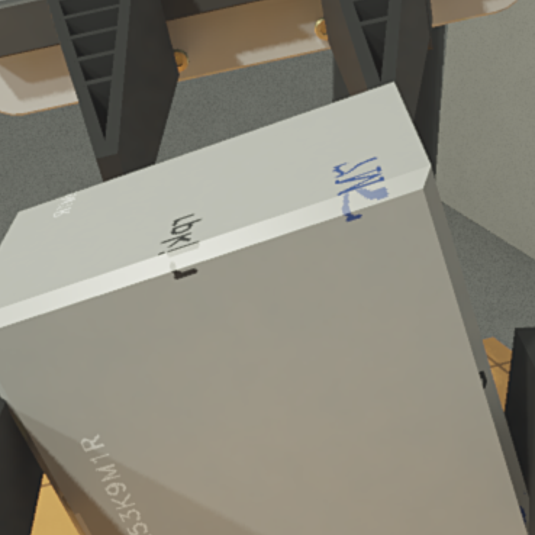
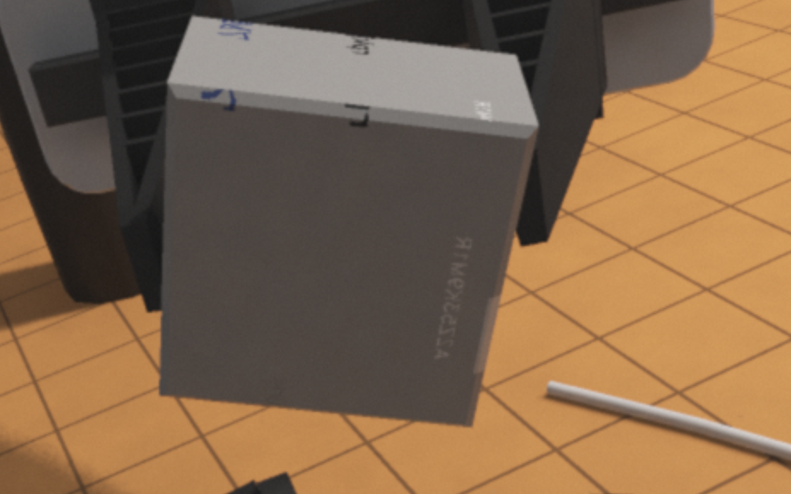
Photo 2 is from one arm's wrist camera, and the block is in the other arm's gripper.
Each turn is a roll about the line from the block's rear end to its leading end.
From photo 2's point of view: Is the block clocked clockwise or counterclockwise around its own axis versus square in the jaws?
clockwise

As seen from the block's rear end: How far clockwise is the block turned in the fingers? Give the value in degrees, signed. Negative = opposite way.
-18
